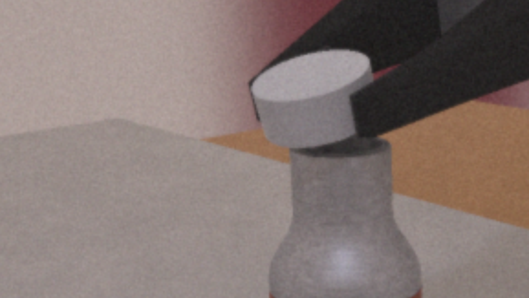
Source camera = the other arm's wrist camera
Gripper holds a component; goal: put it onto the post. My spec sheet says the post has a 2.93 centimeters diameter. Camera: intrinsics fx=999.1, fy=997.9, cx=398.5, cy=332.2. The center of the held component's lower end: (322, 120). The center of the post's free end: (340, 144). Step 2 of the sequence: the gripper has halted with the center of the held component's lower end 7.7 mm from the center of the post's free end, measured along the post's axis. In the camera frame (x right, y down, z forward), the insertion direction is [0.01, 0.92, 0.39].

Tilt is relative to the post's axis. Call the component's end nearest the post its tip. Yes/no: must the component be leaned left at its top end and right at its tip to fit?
no
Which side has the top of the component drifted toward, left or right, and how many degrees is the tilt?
Left, 11°
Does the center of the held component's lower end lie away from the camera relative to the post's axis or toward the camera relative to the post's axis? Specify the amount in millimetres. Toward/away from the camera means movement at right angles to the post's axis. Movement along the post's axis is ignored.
Hard to tell from this view: somewhere between 8.0 mm toward and 3.0 mm away. A closer look or another angle would help.
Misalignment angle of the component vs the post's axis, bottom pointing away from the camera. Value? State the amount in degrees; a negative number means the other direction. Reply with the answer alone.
12
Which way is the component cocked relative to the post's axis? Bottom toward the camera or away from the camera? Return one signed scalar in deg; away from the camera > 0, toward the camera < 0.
12
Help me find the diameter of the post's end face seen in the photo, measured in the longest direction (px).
98
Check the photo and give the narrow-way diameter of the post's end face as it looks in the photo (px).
21
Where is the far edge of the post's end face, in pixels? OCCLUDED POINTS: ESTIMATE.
(339, 134)
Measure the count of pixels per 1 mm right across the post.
3.5
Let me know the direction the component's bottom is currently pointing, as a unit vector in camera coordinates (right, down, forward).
[0.19, 0.79, 0.58]
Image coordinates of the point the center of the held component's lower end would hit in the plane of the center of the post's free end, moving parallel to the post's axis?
(323, 148)
